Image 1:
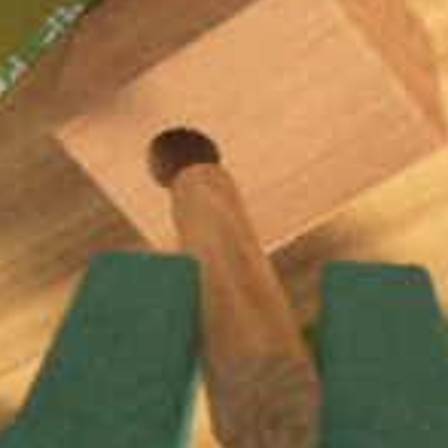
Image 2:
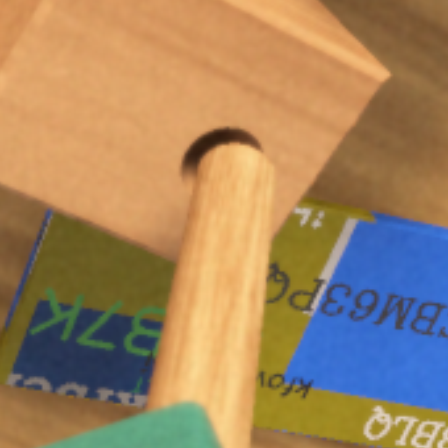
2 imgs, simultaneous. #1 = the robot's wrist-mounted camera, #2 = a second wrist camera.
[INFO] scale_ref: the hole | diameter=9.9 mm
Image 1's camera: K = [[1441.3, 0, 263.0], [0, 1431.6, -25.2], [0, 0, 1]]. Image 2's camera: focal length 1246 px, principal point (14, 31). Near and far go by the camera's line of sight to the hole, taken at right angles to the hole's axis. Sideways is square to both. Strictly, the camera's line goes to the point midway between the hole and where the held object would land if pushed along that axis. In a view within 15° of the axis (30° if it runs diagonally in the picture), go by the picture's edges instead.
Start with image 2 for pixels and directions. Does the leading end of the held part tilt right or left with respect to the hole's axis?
Right

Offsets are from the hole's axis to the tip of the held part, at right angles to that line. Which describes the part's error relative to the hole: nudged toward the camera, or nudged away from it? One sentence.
It's nudged toward the camera.

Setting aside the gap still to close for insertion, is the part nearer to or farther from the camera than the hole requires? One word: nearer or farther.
nearer

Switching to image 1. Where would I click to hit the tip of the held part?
(204, 197)

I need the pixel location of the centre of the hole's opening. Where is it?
(183, 161)

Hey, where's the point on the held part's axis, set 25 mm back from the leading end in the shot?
(218, 245)

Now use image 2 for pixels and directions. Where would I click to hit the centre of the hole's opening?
(222, 165)

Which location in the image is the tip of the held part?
(236, 178)

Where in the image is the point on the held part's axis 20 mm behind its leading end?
(218, 287)

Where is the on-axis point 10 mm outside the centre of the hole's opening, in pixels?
(250, 211)

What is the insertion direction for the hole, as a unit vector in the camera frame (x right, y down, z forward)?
[-0.15, -0.40, 0.91]

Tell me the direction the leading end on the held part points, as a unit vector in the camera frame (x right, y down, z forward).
[0.24, -0.41, 0.88]

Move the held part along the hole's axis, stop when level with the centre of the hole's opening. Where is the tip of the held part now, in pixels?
(213, 142)

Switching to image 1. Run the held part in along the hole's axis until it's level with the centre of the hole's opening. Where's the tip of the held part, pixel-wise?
(209, 162)

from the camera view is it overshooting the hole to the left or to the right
to the right

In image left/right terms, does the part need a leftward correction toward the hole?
Yes
